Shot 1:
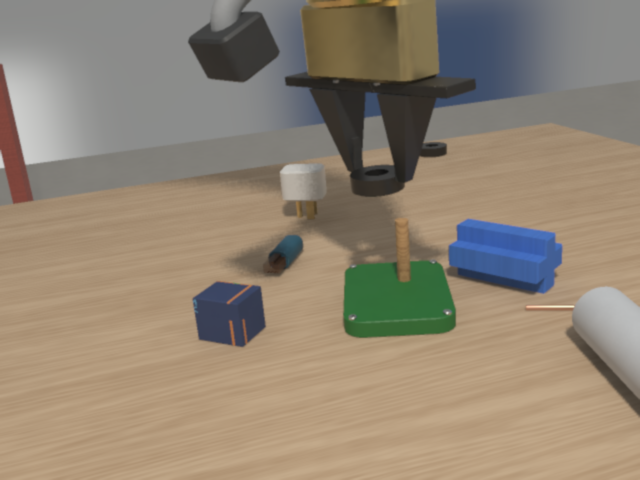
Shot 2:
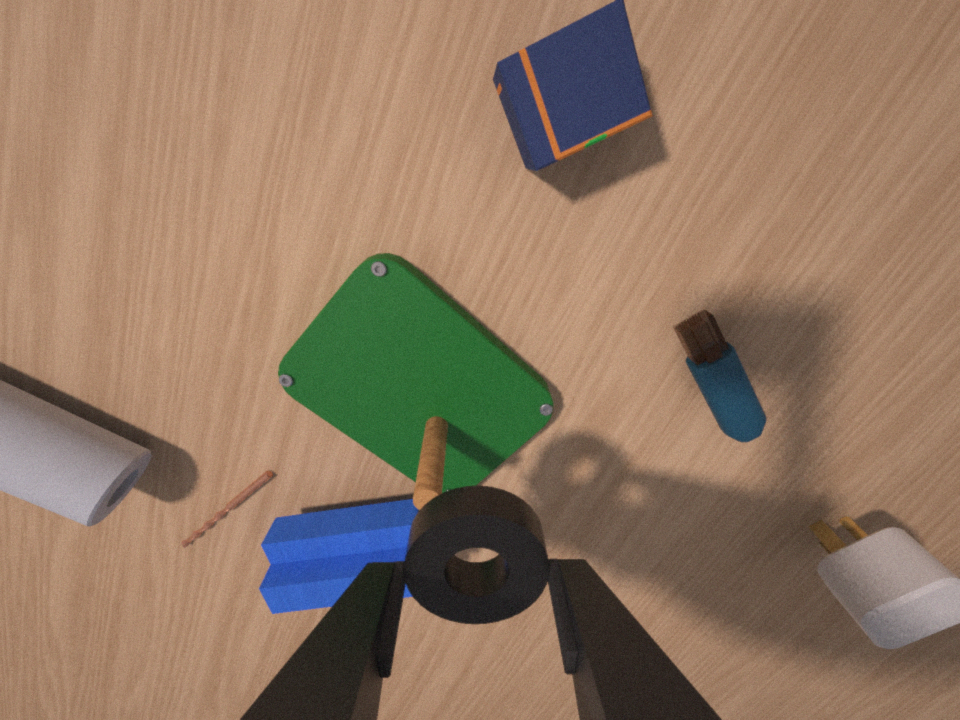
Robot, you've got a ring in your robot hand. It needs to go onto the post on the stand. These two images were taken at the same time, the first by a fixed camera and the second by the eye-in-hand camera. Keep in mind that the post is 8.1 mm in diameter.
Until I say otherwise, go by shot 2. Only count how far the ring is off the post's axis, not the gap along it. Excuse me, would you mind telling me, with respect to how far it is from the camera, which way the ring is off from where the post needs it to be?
Too near the camera
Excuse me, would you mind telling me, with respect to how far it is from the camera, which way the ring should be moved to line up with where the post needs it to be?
Farther from the camera
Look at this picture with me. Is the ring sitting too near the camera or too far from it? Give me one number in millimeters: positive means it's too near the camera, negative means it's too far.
+6 mm
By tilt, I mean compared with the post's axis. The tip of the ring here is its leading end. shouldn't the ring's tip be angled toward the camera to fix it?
yes
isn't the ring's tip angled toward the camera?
no
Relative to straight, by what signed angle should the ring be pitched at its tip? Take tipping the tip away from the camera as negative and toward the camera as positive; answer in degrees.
+3°
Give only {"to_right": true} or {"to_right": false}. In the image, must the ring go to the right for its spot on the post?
{"to_right": false}
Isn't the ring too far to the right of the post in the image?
Yes
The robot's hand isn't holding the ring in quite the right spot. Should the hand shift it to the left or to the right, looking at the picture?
It should shift it to the left.
